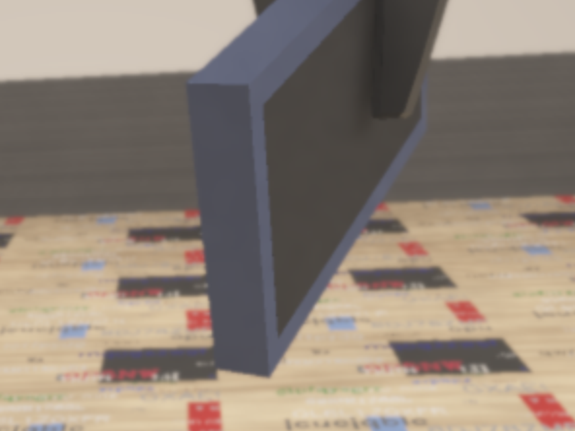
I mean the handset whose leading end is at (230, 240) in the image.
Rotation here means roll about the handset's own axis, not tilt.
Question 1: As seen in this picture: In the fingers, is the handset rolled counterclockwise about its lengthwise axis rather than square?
No
